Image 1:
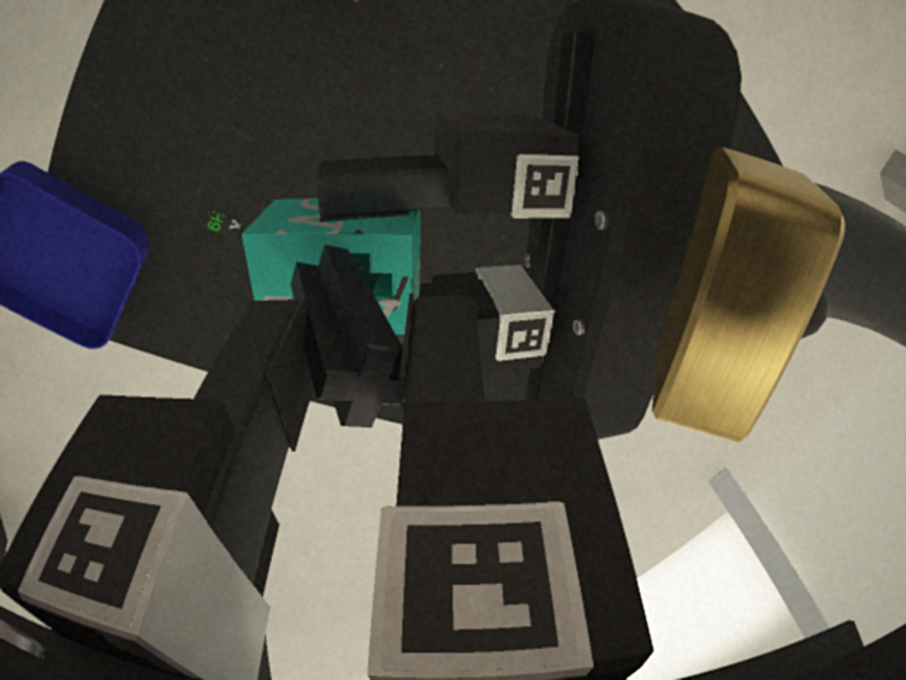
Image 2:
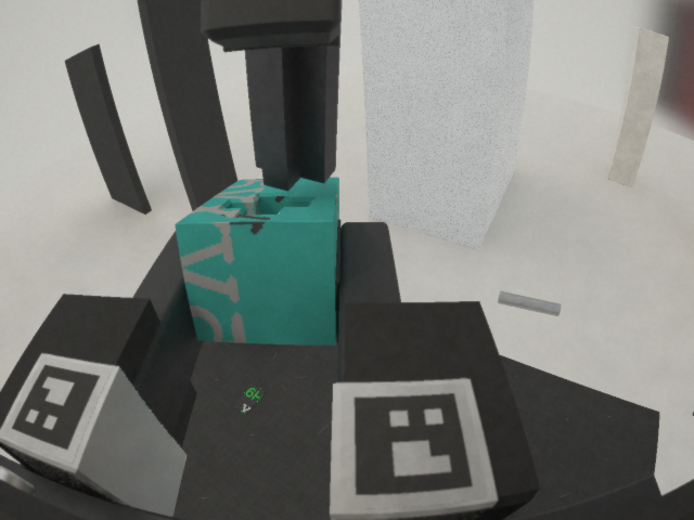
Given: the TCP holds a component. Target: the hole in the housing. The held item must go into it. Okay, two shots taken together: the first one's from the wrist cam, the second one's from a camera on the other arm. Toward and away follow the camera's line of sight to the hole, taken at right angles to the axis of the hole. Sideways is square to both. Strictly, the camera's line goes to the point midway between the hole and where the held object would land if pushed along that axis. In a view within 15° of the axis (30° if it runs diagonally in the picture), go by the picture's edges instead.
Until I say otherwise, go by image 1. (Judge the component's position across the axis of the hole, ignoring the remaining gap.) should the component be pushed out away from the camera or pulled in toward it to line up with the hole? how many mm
pushed out away from the camera, 2 mm

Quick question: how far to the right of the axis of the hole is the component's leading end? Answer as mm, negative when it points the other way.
-8

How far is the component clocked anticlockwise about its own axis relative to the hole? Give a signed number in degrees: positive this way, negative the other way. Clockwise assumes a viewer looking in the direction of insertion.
-20.9

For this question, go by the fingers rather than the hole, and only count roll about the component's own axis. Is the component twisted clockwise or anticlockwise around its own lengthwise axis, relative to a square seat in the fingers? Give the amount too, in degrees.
Clockwise, 23.1°

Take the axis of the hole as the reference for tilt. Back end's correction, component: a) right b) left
b

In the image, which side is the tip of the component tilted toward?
Left

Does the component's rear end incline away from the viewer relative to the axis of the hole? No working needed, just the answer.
No

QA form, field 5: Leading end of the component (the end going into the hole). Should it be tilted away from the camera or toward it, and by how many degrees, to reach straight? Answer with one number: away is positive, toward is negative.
-12.9°
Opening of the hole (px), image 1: x=357, y=285
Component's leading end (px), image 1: x=326, y=277
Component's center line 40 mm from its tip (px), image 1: x=364, y=376
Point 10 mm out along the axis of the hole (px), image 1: x=349, y=307
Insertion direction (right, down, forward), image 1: [0.02, -0.59, 0.81]
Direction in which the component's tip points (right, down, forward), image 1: [-0.38, -0.52, 0.76]
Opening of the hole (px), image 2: x=267, y=202
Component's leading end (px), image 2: x=295, y=169
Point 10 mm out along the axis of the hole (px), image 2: x=264, y=154
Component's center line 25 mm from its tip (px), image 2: x=291, y=57
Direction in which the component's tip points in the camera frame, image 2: [-0.04, 0.69, 0.72]
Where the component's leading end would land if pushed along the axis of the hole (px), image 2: x=296, y=195
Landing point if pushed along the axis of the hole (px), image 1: x=332, y=266
